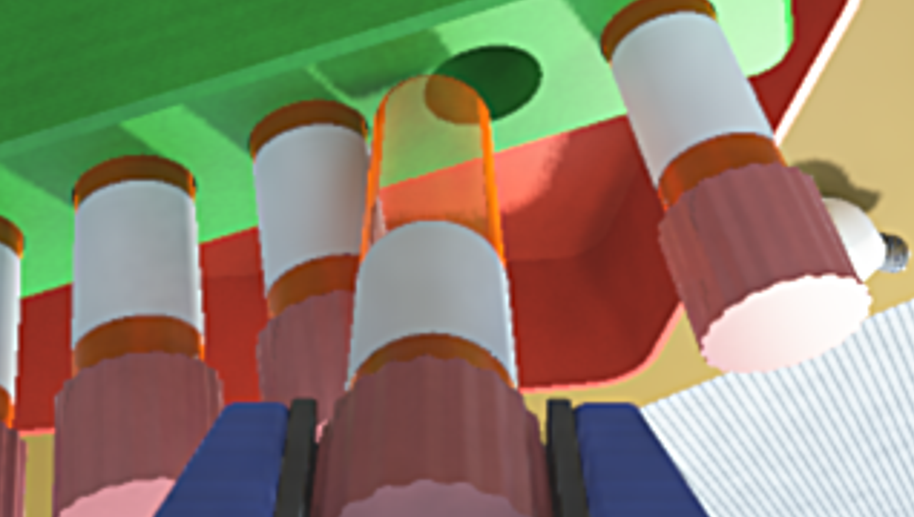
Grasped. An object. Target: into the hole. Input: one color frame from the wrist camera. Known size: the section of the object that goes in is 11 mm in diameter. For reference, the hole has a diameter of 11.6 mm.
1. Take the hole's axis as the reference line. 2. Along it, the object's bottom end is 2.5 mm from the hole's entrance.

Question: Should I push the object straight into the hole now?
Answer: No. Tilt the object's back end 5° right and 28° farther from the camera, pivoting on its tip. Shift the object 6 mm right. Then guide it straight in.
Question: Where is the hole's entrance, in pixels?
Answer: (483, 86)
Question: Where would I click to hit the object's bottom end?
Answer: (431, 124)
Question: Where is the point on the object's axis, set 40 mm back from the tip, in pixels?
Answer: (431, 402)
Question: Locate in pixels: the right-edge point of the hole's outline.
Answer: (542, 70)
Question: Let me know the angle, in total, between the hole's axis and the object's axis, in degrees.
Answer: 28°
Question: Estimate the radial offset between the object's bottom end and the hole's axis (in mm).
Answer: 6 mm
